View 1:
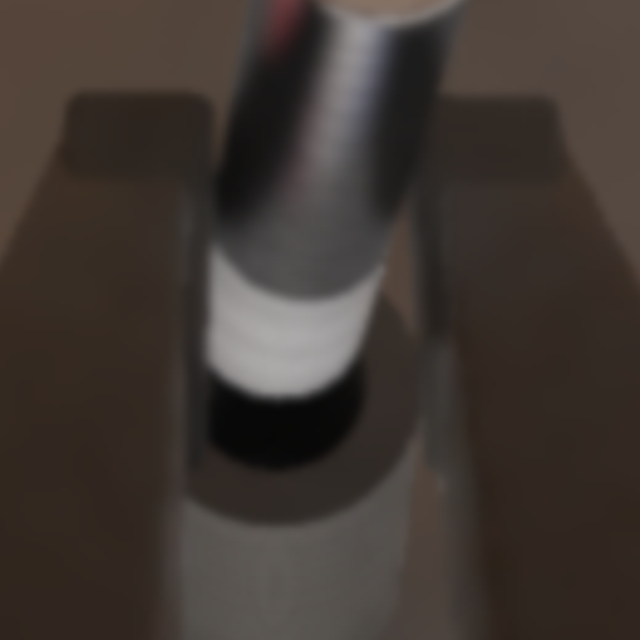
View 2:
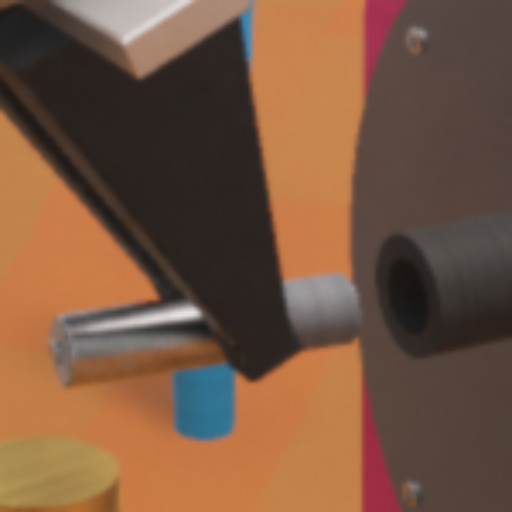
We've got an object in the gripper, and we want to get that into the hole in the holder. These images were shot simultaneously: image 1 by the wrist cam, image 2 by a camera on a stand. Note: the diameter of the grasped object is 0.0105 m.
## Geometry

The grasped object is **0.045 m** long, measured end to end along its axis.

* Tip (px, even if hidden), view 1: (276, 314)
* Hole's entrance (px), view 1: (275, 382)
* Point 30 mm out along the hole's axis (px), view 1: (277, 156)
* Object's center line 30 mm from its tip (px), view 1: (339, 68)
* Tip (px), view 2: (346, 308)
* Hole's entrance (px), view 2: (407, 296)
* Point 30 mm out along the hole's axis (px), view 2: (226, 333)
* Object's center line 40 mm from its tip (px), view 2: (86, 347)
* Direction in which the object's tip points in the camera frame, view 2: [0.94, -0.11, 0.32]
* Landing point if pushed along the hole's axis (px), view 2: (407, 295)
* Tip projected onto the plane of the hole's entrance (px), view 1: (275, 384)

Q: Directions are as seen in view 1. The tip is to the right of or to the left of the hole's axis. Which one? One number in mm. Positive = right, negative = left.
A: 0.0

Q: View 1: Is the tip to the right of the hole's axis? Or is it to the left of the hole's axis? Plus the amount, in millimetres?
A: 0.0 mm

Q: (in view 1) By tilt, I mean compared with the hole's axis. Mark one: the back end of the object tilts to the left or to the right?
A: right

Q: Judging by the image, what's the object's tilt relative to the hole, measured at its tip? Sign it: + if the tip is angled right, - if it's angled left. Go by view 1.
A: -6°

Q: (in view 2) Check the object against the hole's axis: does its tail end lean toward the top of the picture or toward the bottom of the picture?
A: Up

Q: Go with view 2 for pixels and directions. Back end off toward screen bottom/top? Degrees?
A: Toward screen top, 3°
